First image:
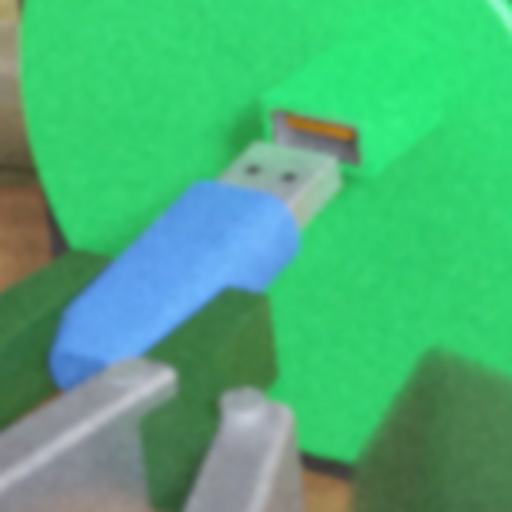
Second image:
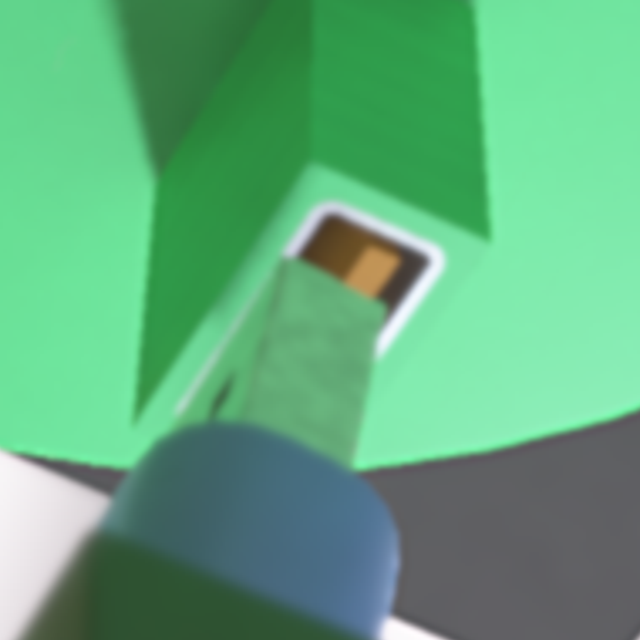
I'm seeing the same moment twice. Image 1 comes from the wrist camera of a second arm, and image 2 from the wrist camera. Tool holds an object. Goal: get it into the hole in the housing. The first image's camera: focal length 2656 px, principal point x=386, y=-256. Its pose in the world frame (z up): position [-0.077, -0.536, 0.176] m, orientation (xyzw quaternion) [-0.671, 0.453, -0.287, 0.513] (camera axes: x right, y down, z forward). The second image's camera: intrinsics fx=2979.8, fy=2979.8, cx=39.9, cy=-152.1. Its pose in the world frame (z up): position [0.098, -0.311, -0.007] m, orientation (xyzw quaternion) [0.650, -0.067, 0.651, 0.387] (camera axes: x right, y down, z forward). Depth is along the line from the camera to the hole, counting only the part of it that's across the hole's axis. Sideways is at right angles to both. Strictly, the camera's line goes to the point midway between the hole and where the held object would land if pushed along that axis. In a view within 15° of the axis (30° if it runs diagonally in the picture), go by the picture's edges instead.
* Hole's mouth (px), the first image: x=315, y=137
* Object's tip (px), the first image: x=299, y=162
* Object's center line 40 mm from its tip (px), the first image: x=108, y=359
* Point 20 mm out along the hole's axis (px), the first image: x=220, y=207
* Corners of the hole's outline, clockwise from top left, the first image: x=272, y=110, x=355, y=128, x=359, y=164, x=276, y=145
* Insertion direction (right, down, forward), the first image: [0.54, -0.30, 0.79]
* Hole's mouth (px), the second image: x=307, y=339
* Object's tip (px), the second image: x=266, y=382
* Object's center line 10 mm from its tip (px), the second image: x=223, y=549
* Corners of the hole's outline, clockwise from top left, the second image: x=327, y=206, x=437, y=256, x=288, y=465, x=182, y=419
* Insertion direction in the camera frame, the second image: [0.09, -0.50, 0.86]
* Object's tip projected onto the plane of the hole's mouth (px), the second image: x=268, y=320
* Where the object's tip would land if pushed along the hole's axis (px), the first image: x=316, y=149
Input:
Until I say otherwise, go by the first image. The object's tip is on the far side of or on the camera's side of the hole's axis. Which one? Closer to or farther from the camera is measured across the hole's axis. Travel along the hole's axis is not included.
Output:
Far side
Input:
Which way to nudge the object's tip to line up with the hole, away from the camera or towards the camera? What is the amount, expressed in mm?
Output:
Towards, 1 mm
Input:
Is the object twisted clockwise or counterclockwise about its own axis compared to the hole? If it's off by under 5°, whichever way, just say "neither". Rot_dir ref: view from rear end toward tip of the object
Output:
neither
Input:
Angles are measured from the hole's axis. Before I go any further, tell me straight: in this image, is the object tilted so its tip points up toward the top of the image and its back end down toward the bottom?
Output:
Yes
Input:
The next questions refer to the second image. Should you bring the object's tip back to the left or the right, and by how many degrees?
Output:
The left, 8°
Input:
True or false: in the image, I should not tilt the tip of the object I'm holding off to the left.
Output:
False
